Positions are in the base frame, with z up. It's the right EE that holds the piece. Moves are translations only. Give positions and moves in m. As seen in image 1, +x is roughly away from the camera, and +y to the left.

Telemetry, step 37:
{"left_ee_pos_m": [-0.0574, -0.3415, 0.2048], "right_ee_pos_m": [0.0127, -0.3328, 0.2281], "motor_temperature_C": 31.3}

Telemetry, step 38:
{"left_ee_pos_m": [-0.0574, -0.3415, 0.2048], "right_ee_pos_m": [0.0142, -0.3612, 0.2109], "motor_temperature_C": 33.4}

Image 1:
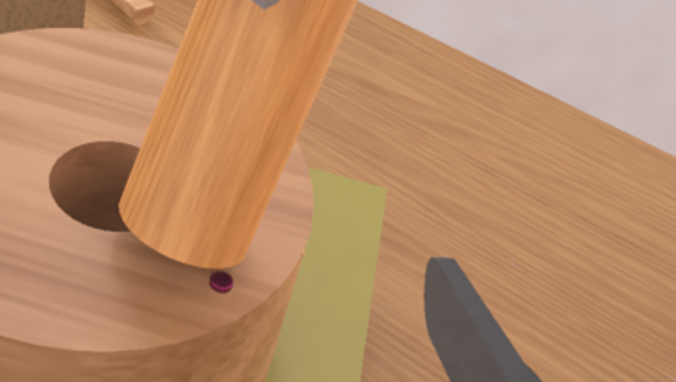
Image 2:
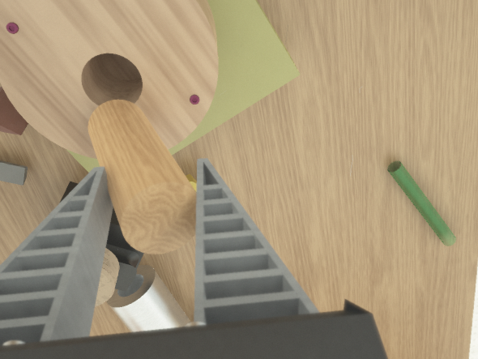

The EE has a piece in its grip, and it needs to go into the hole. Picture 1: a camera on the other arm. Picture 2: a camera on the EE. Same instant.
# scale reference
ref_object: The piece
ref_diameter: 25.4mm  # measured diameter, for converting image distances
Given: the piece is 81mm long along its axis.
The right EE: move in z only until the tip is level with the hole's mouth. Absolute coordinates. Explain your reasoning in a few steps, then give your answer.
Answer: Now at [0.0142, -0.3612, 0.2109]
Move by [0.0000, 0.0000, -0.0043]
x: 0.0142 + 0.0000 = 0.0142
y: -0.3612 + 0.0000 = -0.3612
z: 0.2109 - 0.0043 = 0.2066
Answer: [0.0142, -0.3612, 0.2066]

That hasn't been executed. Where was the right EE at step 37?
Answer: [0.0127, -0.3328, 0.2281]
